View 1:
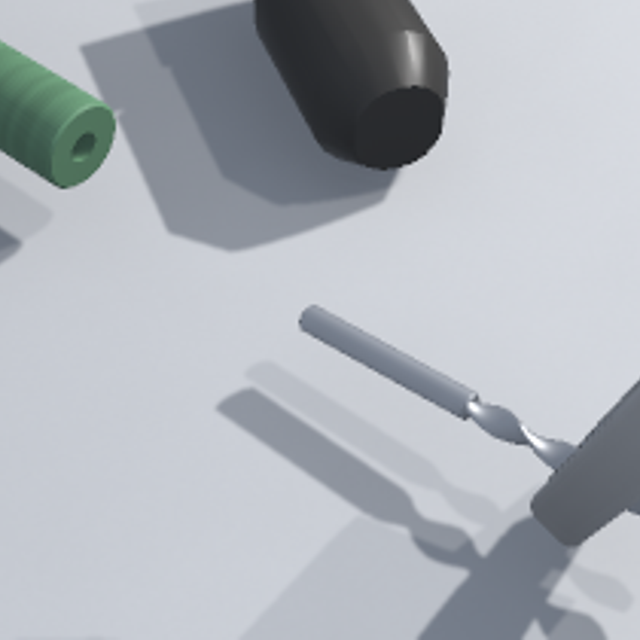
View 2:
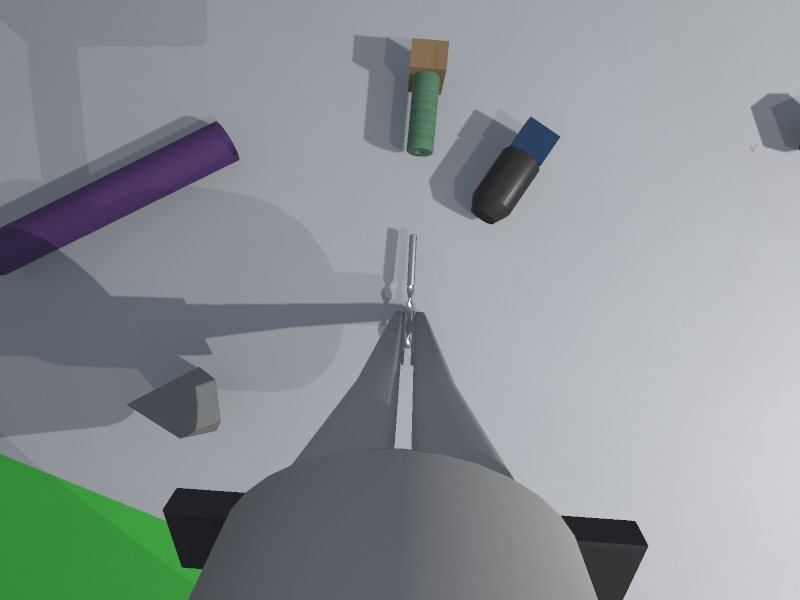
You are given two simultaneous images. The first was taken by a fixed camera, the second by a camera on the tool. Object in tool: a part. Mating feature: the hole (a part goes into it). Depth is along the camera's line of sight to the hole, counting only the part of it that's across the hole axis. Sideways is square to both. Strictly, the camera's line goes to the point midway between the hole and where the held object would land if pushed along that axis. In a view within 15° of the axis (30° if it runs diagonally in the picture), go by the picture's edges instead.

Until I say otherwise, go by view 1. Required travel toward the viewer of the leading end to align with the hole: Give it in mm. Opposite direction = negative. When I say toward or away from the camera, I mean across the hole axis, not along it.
4.8
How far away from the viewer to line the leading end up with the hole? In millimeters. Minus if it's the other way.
-4.8
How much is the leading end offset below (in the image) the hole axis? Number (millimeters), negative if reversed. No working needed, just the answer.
2.8
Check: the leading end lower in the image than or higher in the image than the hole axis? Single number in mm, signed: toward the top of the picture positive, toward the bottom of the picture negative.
-2.8
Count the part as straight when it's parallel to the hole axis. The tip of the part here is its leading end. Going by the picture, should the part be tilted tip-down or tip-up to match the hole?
tip-up
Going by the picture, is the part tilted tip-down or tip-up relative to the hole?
tip-down
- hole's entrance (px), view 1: (83, 147)
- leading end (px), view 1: (306, 316)
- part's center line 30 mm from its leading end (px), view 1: (536, 442)
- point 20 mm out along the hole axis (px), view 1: (209, 225)
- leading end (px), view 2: (413, 234)
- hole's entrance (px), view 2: (419, 152)
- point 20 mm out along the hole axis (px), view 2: (415, 200)
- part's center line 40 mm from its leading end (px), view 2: (408, 327)
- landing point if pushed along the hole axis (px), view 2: (420, 156)
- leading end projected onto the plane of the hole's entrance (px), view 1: (90, 179)
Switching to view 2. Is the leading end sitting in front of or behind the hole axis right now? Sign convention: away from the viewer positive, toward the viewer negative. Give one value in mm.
5.5
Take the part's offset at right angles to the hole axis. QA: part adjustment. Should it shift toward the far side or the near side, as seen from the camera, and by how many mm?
Near side, 5.5 mm
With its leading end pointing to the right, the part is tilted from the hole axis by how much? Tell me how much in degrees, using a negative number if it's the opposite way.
-2
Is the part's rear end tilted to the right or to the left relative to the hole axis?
right
